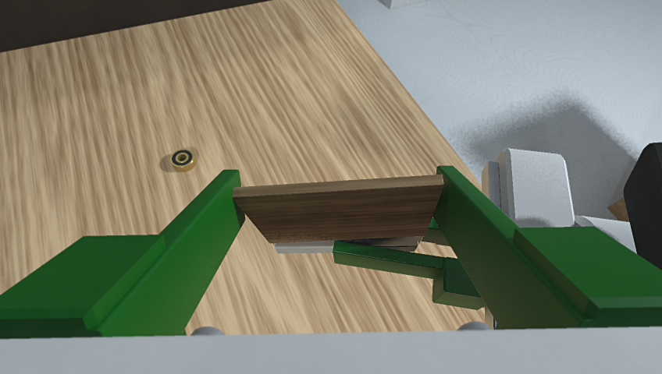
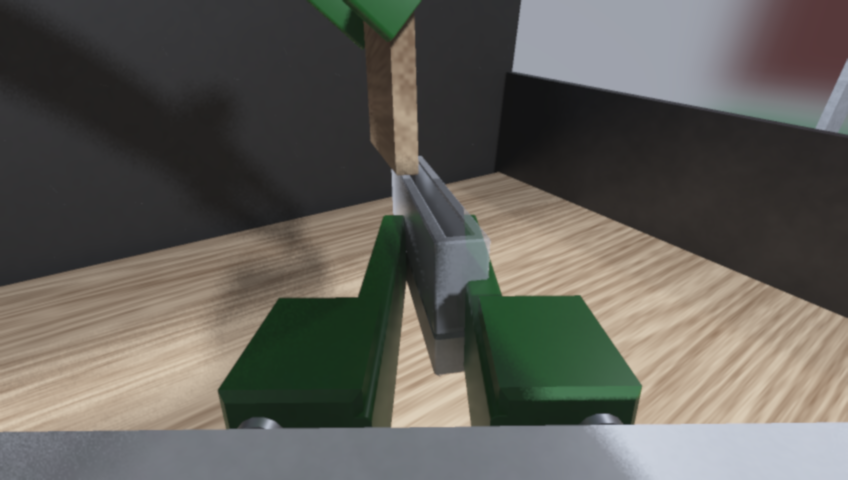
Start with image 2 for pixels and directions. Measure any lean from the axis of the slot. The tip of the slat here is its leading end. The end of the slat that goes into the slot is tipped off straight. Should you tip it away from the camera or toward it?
away
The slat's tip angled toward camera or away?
toward
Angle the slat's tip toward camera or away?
away
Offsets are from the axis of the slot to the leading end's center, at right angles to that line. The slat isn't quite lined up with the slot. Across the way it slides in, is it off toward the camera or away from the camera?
toward
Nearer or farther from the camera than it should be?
nearer
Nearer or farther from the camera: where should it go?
farther
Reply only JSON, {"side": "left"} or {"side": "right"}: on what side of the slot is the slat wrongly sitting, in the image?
{"side": "left"}
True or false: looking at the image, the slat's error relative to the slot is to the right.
False
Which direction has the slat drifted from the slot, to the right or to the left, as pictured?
It has drifted to the left.
